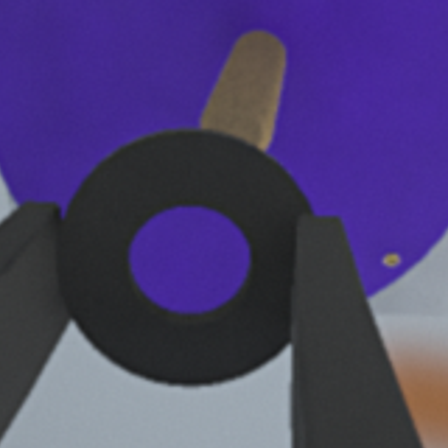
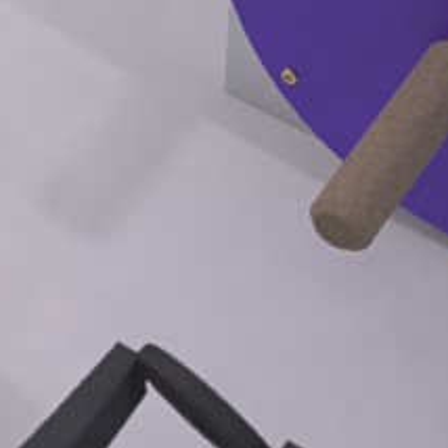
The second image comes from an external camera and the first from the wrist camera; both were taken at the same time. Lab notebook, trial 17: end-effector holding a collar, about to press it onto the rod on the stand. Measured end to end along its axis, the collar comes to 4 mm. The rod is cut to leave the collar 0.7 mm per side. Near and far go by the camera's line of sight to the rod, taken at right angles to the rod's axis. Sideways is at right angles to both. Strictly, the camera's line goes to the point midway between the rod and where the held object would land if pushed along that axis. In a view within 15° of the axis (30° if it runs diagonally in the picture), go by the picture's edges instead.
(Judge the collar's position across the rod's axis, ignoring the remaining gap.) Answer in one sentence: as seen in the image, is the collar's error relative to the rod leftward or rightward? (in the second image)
Its error is rightward.
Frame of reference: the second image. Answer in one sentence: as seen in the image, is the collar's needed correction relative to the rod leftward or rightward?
Its needed correction is leftward.
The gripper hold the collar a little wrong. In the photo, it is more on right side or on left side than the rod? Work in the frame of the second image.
Right side
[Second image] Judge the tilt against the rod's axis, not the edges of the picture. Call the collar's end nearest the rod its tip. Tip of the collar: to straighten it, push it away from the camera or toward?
Away
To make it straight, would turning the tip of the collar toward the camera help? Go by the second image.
No
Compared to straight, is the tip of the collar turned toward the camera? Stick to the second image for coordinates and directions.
Yes
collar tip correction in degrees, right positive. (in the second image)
-7
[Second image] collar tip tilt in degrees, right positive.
7
